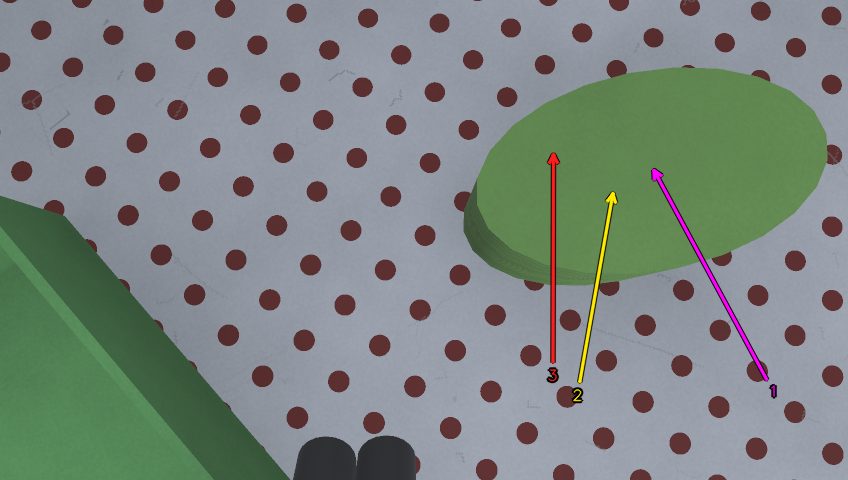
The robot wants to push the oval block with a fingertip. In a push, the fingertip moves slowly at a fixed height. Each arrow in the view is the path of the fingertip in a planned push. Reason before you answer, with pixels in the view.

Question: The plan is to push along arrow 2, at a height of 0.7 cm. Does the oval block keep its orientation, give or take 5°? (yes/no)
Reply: Center of mass: (624, 188)
Path: (579, 381) to (612, 193)
Looking along the push, its line passes 0.1 cm right of the center of mass.
That leaves almost no lever to turn it.
Answer: yes
